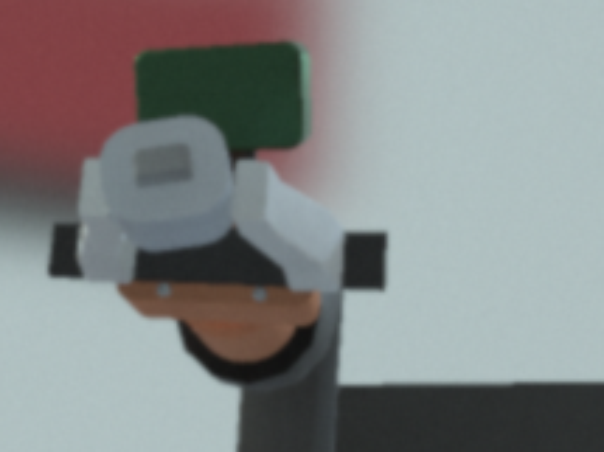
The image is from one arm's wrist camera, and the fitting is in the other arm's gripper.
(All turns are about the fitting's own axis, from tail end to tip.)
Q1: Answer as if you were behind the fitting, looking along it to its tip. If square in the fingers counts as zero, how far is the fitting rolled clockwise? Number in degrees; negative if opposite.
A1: +11.7
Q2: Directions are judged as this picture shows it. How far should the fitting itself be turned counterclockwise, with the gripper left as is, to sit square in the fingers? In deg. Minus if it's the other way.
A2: -11.7
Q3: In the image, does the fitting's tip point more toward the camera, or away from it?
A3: toward
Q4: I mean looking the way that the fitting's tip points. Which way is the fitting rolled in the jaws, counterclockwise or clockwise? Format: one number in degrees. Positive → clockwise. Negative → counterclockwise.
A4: +11.7
